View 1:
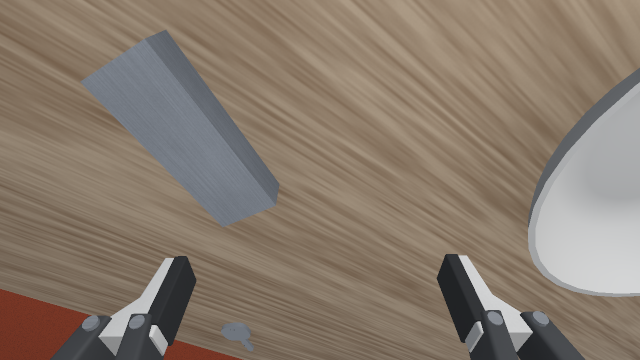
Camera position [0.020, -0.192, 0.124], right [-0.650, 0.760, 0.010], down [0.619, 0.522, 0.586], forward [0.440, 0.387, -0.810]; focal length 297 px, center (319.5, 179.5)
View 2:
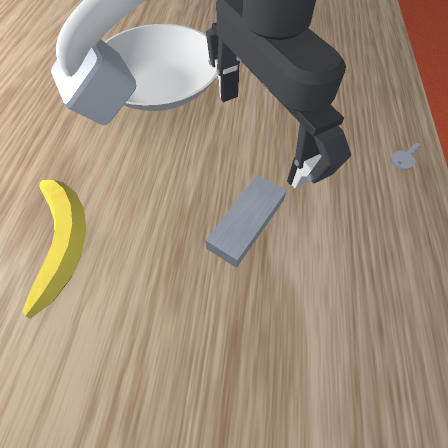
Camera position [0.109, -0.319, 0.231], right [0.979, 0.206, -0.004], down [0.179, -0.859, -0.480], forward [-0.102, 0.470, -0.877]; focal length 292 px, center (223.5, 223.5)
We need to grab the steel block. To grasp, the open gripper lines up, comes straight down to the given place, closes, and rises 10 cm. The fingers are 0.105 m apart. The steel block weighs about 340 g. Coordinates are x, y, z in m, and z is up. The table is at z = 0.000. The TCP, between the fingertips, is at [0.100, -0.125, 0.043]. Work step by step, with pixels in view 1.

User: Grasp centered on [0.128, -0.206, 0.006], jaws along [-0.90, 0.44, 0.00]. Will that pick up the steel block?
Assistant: Open fingertips: [59, 193] and [239, 115]
Their height above the table: 0.006 m
Way in: clear.
The fingers overlap it by 0.011 m from their tips.
Width at the pads: 0.030 m
Once gripped, the pads press on it head-on.
Weight: about 340 g
Center of mass: [198, 142], 0.003 m horizontally from the middle of where it's gripped
The pads can hold that.
Answer: Yes
